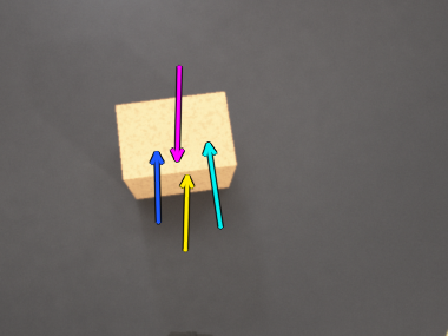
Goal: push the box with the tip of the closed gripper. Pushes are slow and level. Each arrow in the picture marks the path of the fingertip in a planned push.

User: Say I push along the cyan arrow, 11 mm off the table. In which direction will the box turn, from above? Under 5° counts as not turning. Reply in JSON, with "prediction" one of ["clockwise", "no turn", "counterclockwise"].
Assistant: {"prediction": "counterclockwise"}
